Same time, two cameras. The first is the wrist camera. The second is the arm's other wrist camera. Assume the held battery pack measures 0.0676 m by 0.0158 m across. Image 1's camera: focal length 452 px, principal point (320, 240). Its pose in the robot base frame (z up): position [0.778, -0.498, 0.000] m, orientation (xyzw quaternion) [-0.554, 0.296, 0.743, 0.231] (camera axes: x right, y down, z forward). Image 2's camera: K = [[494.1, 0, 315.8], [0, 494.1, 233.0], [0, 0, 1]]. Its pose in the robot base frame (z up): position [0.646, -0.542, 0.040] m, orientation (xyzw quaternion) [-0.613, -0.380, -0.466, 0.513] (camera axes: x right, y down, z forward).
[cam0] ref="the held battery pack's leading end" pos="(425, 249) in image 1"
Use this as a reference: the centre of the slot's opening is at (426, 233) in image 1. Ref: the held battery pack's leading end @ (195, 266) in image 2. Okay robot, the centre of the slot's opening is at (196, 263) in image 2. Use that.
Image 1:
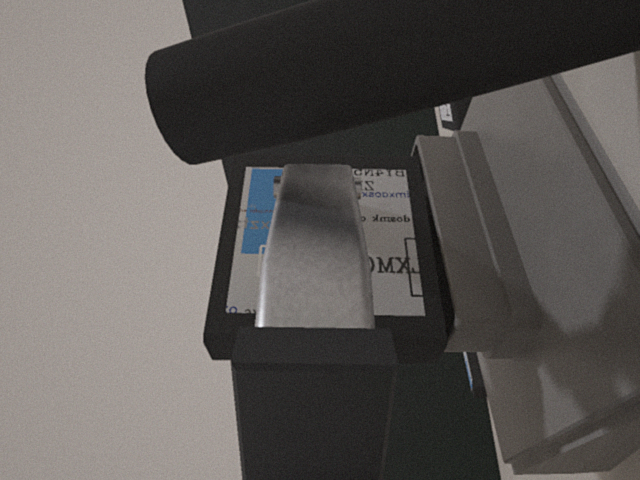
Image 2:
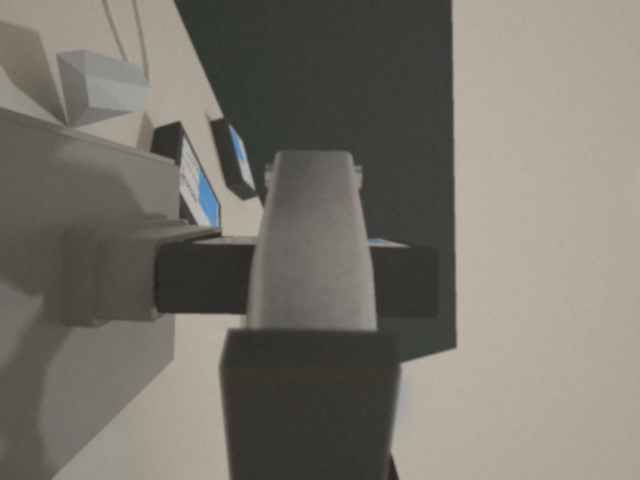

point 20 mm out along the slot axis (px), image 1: (364, 232)
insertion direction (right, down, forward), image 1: [1.00, 0.01, 0.05]
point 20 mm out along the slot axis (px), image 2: (262, 267)
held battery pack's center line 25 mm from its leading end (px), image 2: (281, 267)
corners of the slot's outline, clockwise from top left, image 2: (158, 245), (221, 231), (220, 275), (155, 315)
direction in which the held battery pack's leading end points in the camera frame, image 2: [-1.00, -0.02, -0.01]
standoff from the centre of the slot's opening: 1.5 mm
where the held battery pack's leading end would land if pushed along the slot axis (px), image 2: (190, 265)
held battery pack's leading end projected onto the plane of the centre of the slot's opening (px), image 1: (430, 250)
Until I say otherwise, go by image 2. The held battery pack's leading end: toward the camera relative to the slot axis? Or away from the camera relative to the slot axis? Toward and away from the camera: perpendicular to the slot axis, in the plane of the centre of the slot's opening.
toward
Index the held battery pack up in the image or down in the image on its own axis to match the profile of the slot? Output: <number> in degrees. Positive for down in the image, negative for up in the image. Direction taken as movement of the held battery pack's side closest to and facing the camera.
2
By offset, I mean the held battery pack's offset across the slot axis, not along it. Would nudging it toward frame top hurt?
No
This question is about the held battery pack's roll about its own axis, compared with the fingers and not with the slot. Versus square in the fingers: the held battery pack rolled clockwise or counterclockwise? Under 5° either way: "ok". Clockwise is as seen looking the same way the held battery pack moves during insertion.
clockwise
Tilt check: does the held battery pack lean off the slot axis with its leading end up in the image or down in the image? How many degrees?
2° down
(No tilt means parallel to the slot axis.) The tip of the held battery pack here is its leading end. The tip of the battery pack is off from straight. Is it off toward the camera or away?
toward
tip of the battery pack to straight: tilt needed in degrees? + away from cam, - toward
+2°
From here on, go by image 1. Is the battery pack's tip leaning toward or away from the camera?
It's leaning toward the camera.
